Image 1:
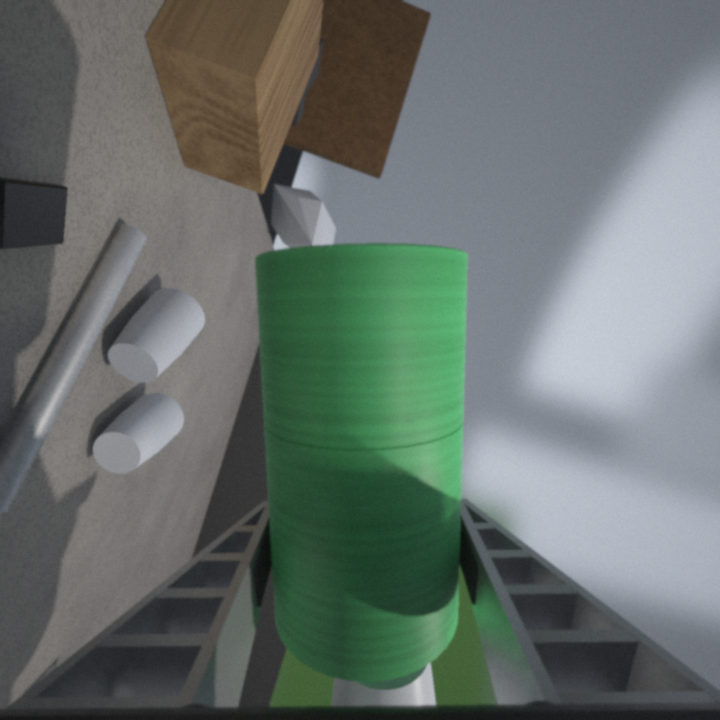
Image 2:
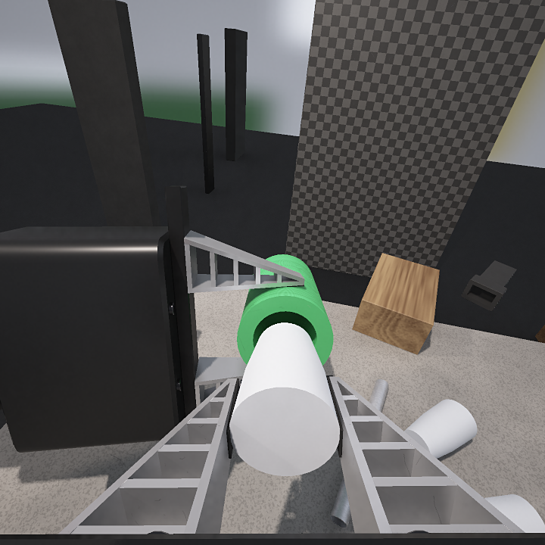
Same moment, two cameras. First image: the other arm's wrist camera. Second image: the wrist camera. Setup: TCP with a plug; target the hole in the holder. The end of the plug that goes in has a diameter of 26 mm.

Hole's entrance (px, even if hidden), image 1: [366, 599]
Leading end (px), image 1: [383, 648]
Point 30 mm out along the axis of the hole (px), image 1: [367, 712]
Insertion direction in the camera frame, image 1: [-0.02, -0.99, -0.16]
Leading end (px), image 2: [285, 347]
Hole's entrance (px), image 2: [285, 340]
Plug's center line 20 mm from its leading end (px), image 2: [284, 380]
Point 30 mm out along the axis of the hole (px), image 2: [286, 385]
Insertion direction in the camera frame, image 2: [0.02, -0.30, 0.95]
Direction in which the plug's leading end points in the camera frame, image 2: [0.05, -0.30, 0.95]
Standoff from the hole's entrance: 12.3 mm
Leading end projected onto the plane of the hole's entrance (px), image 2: [284, 332]
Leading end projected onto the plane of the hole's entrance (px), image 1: [382, 600]

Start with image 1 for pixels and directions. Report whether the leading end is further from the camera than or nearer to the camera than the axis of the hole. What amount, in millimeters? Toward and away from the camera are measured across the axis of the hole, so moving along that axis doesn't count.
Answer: 0.3 mm nearer

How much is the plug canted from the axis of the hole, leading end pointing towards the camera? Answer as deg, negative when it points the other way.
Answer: -1.5

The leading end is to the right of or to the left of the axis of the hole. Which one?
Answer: Right

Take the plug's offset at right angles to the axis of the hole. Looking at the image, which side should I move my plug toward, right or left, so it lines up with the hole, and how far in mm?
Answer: Left, 3.7 mm

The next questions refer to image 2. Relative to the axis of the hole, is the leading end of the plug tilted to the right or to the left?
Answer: Right
